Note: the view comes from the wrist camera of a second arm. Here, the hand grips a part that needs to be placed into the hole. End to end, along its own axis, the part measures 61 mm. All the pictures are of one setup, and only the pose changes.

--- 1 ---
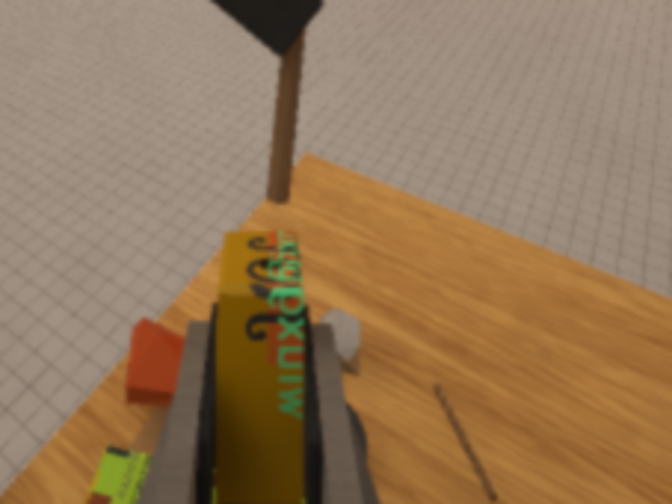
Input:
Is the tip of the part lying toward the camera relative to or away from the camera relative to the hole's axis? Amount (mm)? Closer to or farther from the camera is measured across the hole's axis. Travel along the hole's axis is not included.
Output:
away, 1.7 mm
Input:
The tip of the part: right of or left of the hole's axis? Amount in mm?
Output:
right, 1.2 mm
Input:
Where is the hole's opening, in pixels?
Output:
[270, 263]
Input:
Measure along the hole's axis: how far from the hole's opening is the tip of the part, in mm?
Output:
11.9 mm

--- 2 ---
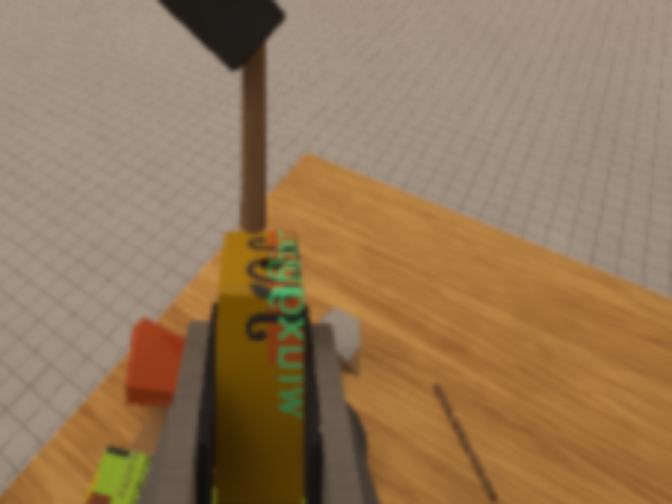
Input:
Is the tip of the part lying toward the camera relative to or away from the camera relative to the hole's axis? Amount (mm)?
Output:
toward, 8.1 mm
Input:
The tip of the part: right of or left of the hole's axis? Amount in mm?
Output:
left, 3.5 mm
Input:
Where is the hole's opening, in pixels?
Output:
[270, 263]
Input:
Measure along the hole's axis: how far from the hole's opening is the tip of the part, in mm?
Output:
11.2 mm

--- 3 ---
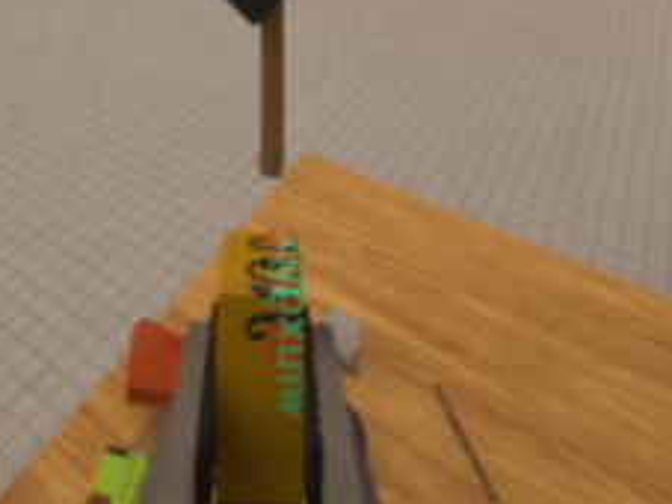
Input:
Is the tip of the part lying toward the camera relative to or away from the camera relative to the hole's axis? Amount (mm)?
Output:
0.0 mm
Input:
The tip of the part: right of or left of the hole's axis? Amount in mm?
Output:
0.0 mm
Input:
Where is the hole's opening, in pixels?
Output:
[270, 263]
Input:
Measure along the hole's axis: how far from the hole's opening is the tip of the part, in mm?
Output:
17.7 mm
